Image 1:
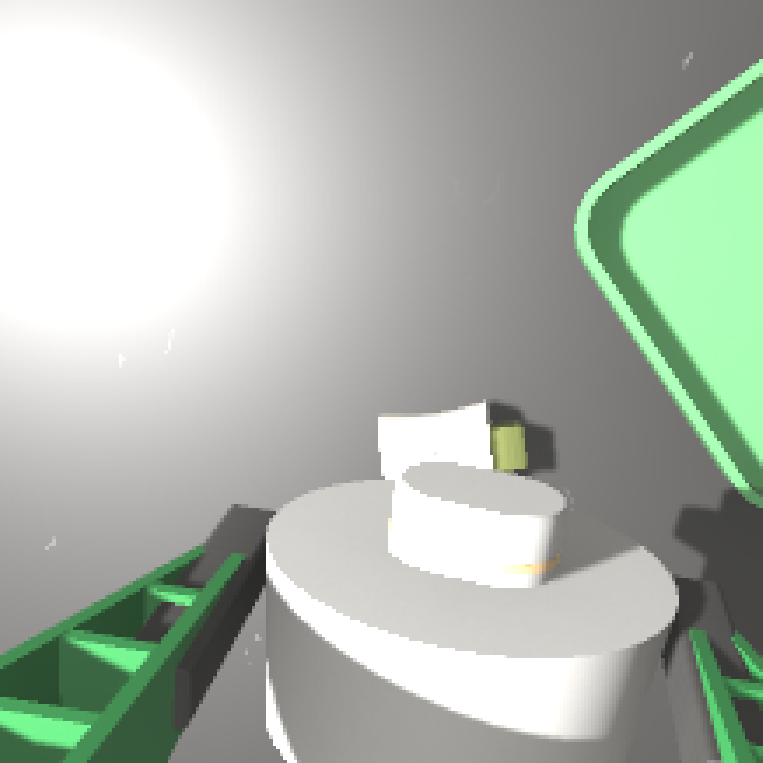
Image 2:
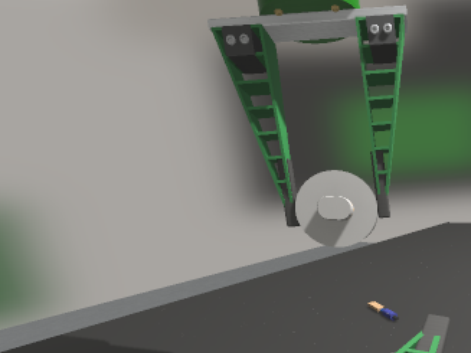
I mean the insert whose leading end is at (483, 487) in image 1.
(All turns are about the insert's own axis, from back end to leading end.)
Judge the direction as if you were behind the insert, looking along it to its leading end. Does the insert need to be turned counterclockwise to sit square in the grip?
No
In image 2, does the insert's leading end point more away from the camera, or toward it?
Toward
